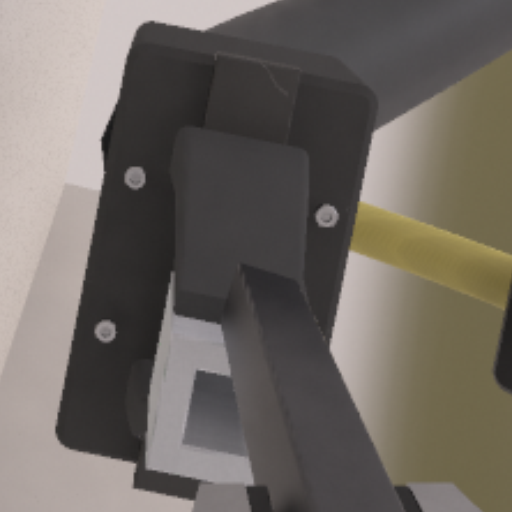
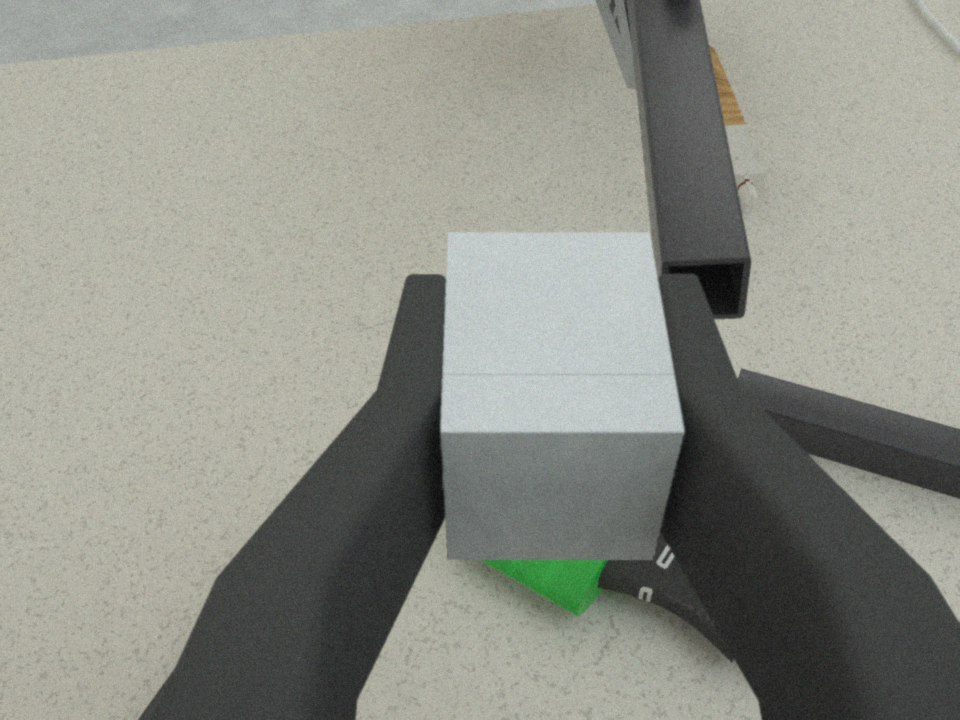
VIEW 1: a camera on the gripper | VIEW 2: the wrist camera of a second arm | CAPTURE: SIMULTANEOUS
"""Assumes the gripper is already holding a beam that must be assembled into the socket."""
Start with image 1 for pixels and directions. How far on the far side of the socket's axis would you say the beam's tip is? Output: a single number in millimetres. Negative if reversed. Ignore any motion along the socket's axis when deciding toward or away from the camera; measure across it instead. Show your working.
Image 1: tip at [259, 302], socket at [227, 416]
Image 2: tip at [704, 290], socket at [543, 302]
Let g be the gap along the axis, d the offset away from image 1's camera, and s the offset to the right in image 1
s ≈ 7.4 mm
In image 1 it looks -15.4 mm out along the axis: 0.44 g + 0.9 d - 0.04 s = -15.4
In image 2 it looks 0.2 mm out along the axis: 0.7 g + 0.29 d + 0.65 s = 0.2
Solving: g = 0.5 mm, d = -17.0 mm
=> -17.0
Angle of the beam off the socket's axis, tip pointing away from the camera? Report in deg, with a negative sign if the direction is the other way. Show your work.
If it were straight, the beam would be seen about 21° from end-on
It's seen about 20° from end-on
Its tail end leans 21 - 20 = 1° nearer to the camera, so its tip points further from the camera
=> +1
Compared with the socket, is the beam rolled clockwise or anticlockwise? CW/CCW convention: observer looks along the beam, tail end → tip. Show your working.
Across its tip, its midline runs from [228, 293] to [290, 312]
Matched to the socket, that would run from [227, 296] to [291, 309]
So it's rolled about 6° clockwise
=> clockwise
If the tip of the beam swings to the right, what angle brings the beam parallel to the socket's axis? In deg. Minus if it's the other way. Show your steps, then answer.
Tip at [259, 302]
50 mm back along its center line: [312, 462]
If it were straight, that would be at [294, 478]
The difference has a component of 19.5 px to the right
At about 9.42 px/mm, that's 19.5 / 9.42 = 2.1 mm
Its tail end leans asin(2.1 / 50) = 2° that way, so its tip points to the left
=> +2
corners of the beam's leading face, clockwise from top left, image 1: [238, 261], [300, 281], [280, 343], [218, 324]
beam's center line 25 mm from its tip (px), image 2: [684, 157]
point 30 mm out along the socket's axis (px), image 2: [534, 150]
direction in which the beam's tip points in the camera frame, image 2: [-0.04, 0.76, -0.65]
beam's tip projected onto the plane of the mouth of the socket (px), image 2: [704, 293]
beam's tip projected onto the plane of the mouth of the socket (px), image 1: [259, 301]
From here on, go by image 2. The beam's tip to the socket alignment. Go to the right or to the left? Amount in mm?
18.5 mm left
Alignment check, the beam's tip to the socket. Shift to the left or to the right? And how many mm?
18.5 mm left
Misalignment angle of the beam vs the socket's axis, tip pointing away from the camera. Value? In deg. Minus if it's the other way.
+1
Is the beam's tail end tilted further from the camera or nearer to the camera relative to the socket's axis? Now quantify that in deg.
1° nearer
